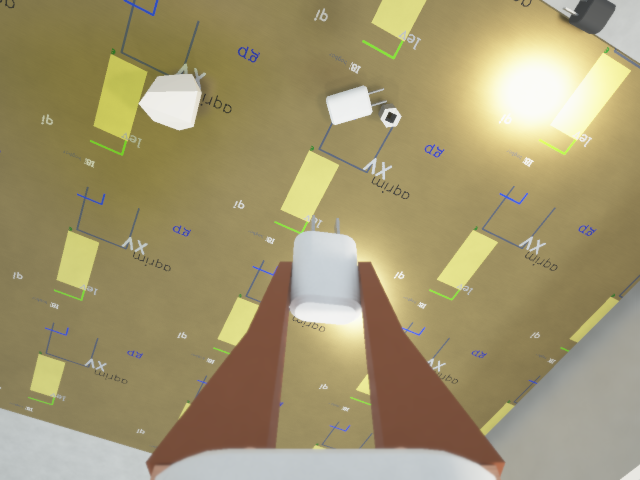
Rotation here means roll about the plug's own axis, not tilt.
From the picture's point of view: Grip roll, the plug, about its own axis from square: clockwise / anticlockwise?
Clockwise
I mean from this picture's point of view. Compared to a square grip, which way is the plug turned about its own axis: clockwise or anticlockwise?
Clockwise
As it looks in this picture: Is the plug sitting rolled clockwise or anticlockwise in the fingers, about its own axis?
Clockwise
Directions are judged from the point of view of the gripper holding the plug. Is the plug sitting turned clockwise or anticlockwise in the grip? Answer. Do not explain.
Clockwise
